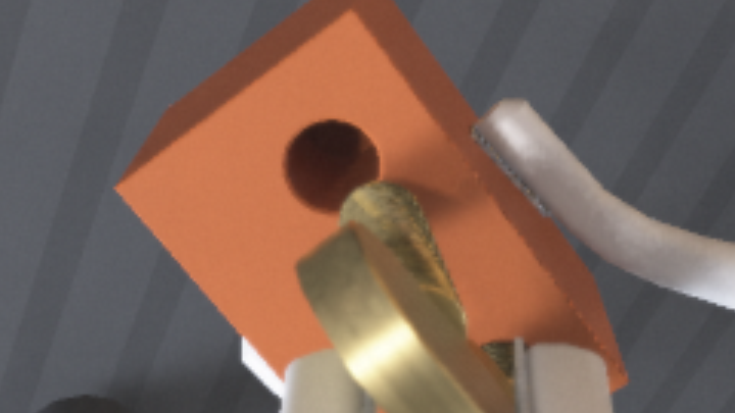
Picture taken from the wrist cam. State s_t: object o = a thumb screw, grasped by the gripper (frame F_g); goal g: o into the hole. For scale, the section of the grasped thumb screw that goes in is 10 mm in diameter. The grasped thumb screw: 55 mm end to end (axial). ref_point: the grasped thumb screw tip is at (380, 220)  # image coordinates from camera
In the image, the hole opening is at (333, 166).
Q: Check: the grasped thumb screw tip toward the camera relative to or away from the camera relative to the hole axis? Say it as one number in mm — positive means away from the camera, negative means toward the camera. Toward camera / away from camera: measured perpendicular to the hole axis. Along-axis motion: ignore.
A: 4.8
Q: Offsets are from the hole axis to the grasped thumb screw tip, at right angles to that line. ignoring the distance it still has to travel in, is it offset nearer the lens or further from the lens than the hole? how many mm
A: further from the lens, 4.8 mm
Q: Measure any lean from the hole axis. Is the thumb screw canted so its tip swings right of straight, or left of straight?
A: Left
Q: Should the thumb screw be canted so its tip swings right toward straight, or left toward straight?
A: Right
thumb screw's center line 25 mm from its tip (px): (405, 297)
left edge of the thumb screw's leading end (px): (339, 216)
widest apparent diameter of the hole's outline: 95 px
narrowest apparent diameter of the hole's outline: 90 px
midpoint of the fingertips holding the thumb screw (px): (445, 364)
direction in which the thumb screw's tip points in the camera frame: [-0.16, -0.42, 0.90]
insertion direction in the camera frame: [-0.04, -0.42, 0.91]
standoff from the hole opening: 2.8 mm
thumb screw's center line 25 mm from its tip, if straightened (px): (375, 297)
